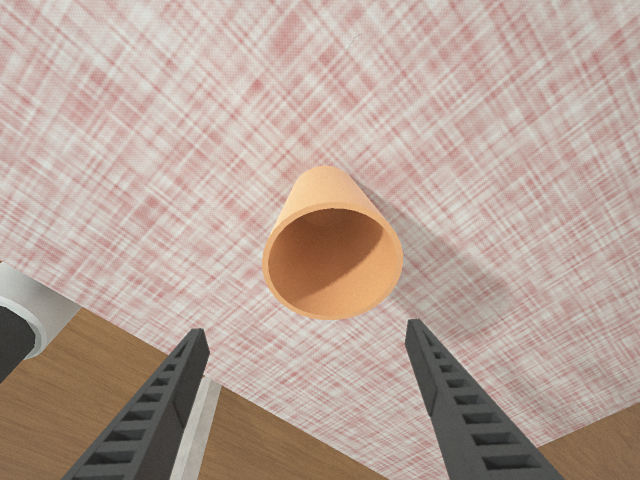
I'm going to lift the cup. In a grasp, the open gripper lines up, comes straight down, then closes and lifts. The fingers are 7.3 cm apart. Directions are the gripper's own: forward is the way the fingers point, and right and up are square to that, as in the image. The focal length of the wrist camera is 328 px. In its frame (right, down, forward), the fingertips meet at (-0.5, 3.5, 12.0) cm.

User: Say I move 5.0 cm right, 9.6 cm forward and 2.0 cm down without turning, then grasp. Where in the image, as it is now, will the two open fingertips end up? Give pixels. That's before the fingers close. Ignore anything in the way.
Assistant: (329, 247) and (441, 243)

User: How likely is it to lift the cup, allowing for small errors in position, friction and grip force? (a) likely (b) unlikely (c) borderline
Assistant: a

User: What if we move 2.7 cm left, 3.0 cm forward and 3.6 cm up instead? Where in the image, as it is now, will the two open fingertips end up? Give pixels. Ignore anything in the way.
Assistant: (139, 220) and (326, 213)

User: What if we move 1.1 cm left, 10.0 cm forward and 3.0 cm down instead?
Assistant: (239, 260) and (347, 256)

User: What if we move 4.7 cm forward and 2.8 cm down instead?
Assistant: (241, 311) and (377, 305)
